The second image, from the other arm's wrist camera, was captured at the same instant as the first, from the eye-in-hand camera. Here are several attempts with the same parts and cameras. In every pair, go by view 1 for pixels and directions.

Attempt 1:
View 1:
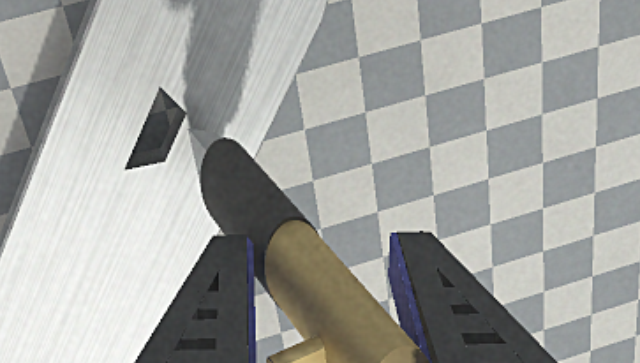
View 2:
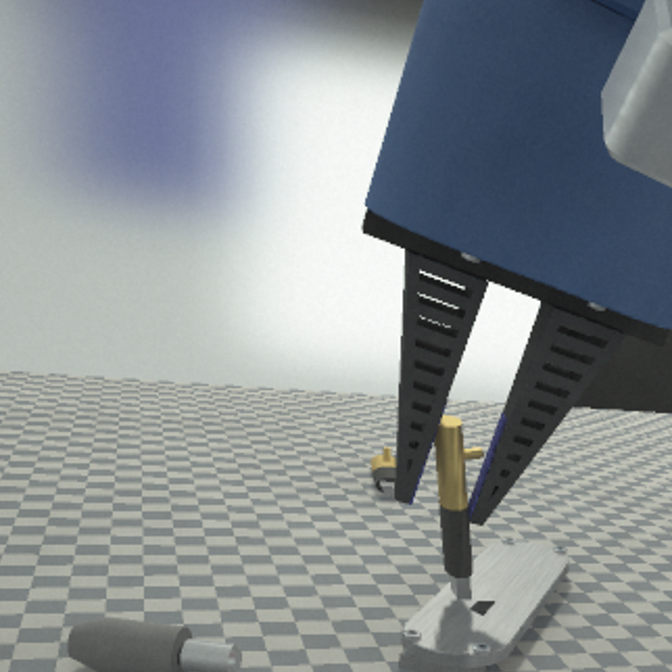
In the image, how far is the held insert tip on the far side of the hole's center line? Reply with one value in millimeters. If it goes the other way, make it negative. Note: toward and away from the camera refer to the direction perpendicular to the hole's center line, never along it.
4.9
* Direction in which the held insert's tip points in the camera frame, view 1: [-0.41, -0.42, 0.81]

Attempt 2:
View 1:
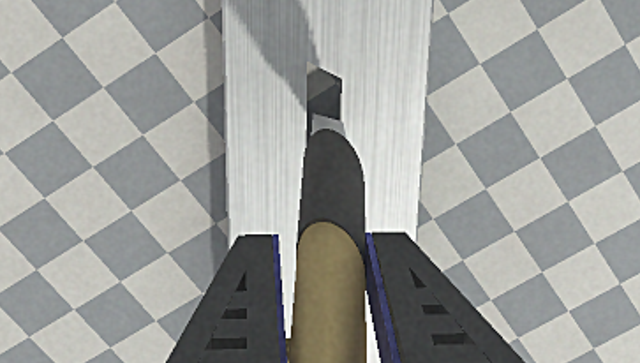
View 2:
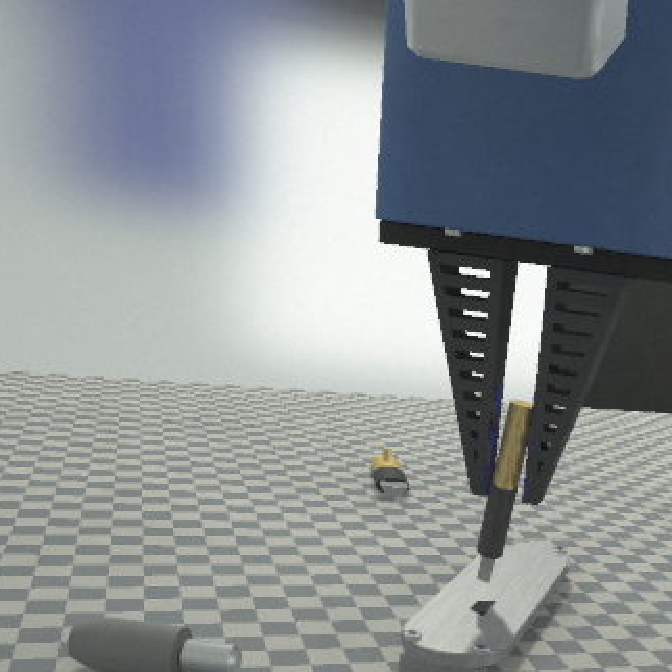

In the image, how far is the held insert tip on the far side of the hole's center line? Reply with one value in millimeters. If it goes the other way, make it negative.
2.6
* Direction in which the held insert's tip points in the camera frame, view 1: [0.08, -0.48, 0.87]

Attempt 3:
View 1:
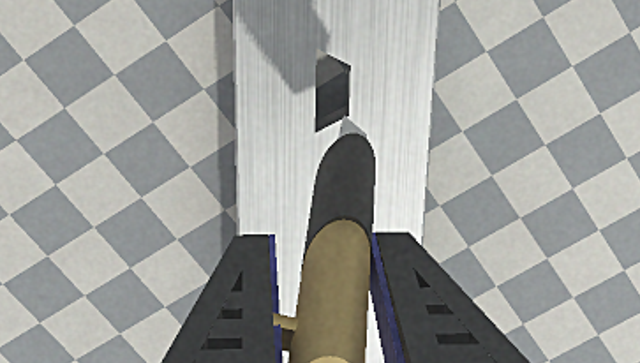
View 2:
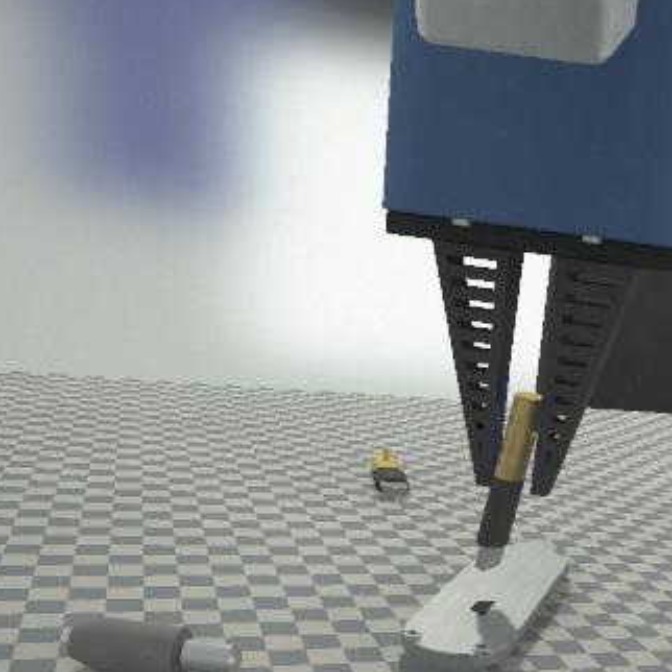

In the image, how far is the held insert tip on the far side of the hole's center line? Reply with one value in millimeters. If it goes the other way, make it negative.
4.8
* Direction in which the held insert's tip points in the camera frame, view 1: [0.12, -0.44, 0.89]

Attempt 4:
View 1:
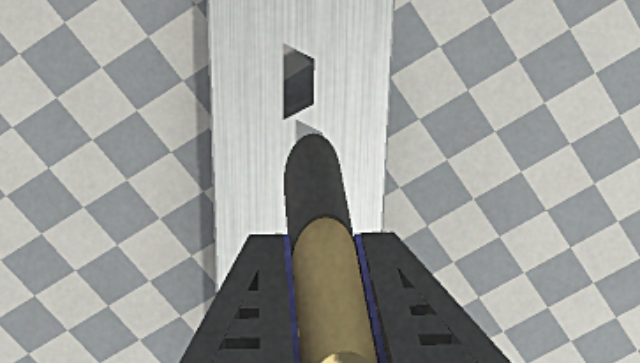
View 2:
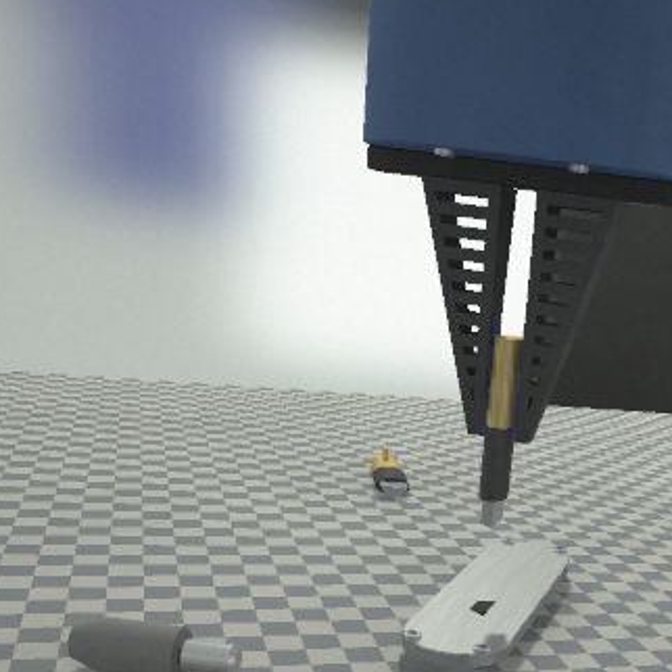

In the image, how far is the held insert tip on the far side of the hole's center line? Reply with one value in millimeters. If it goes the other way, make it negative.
0.0
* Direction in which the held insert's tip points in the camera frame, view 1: [-0.03, -0.43, 0.90]
